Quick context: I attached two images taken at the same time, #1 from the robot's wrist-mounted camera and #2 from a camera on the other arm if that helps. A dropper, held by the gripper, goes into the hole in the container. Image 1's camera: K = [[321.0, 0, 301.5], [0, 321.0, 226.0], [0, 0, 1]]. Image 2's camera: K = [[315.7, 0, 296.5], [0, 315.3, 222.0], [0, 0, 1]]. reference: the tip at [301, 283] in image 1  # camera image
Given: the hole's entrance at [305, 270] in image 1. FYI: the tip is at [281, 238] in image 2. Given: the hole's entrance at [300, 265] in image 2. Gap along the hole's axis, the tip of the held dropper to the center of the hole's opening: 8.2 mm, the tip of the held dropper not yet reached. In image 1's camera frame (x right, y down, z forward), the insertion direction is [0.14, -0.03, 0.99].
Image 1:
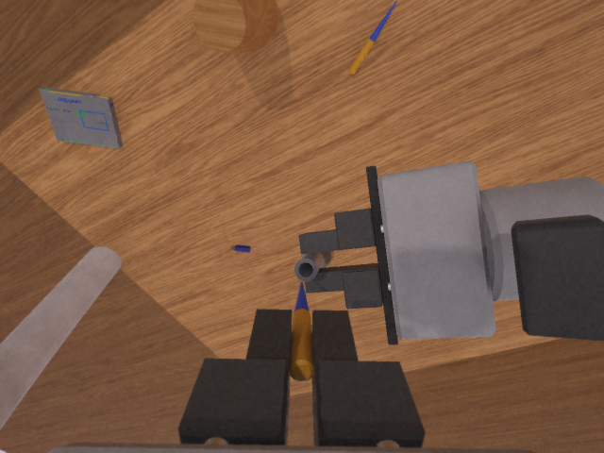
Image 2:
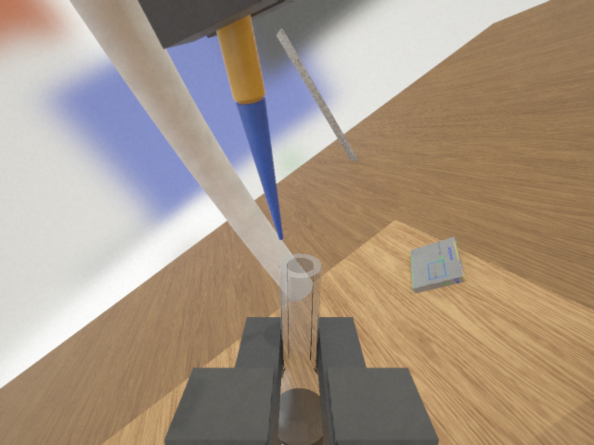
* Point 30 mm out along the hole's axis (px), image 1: [297, 280]
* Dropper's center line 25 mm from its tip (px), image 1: [301, 301]
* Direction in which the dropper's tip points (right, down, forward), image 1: [0.00, -0.17, 0.99]
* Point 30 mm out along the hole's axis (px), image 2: [300, 169]
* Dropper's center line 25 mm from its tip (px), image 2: [263, 160]
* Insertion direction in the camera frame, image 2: [0.00, 0.89, 0.45]
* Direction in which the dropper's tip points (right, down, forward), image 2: [0.15, 0.82, 0.55]
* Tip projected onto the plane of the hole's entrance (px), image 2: [281, 261]
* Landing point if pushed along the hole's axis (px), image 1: [303, 280]
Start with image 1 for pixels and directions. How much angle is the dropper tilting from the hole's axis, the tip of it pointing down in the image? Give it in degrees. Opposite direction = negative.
-8
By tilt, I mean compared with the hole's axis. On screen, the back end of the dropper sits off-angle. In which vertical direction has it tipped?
Down
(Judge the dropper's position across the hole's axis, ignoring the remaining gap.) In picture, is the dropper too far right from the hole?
No
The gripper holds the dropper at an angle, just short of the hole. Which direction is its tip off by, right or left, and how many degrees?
Left, 8 degrees
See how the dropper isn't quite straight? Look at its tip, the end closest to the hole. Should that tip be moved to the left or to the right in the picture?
Right
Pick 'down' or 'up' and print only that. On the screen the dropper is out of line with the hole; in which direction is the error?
down
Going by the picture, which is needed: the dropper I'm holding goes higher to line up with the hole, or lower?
higher
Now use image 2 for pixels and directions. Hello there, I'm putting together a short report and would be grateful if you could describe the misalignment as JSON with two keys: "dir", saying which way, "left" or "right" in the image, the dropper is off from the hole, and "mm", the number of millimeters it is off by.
{"dir": "left", "mm": 5.7}
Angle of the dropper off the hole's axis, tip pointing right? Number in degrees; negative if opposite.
9
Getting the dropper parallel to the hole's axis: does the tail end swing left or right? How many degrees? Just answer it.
9° right
